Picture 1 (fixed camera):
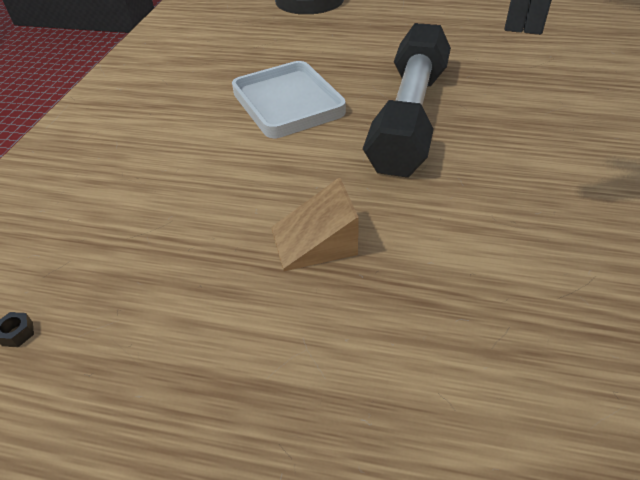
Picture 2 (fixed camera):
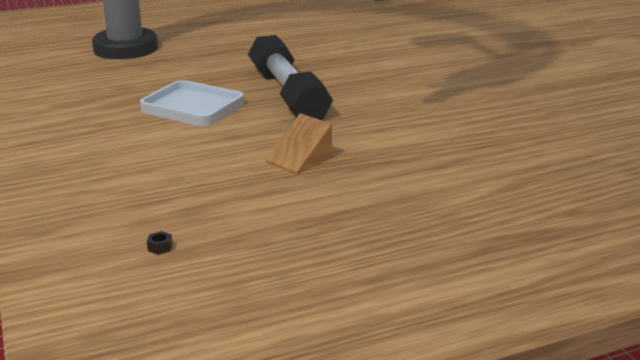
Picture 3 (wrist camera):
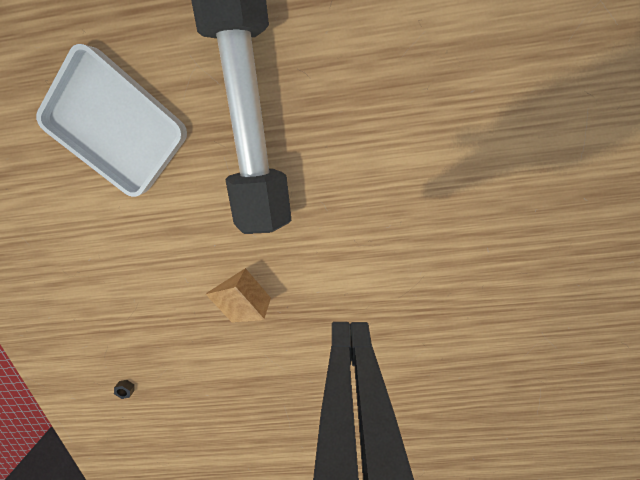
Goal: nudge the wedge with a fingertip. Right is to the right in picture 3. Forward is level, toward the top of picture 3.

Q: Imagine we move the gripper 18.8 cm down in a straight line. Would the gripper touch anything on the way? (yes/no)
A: yes
